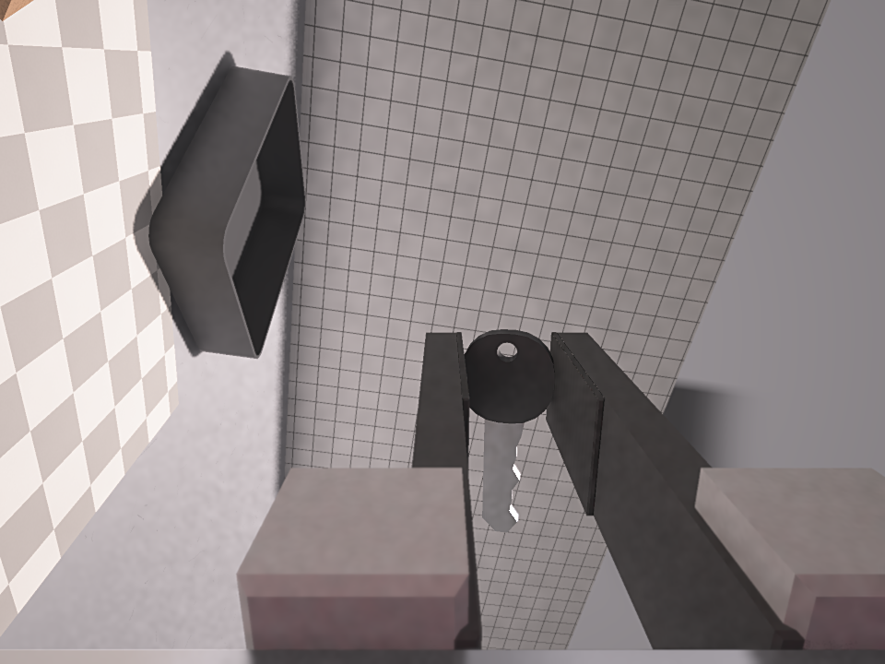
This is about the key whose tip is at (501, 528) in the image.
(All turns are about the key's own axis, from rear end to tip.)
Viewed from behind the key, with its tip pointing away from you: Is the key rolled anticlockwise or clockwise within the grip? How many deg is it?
11.6° clockwise
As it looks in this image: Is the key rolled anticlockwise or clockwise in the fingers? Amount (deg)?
11.6° clockwise
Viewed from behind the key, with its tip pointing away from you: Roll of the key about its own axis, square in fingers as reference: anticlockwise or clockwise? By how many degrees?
11.6° clockwise
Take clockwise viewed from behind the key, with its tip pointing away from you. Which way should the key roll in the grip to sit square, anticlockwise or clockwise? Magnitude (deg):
11.6° anticlockwise
